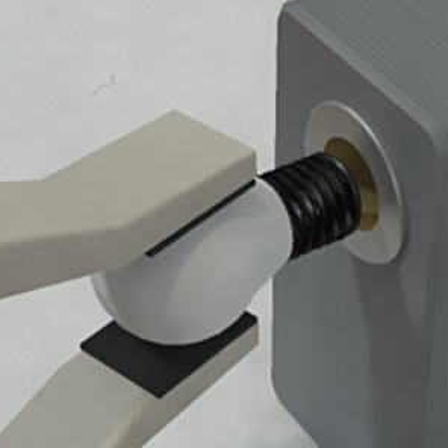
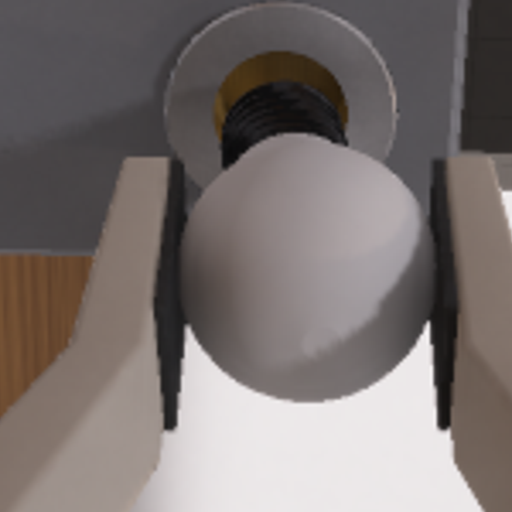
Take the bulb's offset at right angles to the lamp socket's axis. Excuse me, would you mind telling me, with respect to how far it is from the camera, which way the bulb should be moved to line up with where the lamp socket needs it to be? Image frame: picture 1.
Farther from the camera

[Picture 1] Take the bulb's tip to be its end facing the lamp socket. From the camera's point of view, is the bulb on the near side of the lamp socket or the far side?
The near side.

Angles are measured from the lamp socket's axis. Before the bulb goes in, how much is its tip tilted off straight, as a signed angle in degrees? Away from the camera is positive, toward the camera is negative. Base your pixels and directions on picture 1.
+9.0°

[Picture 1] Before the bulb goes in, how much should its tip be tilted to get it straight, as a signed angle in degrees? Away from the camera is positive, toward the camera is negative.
-9.0°

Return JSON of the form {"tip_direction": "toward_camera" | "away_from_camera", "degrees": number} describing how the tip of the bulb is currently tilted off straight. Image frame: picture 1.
{"tip_direction": "away_from_camera", "degrees": 9.0}
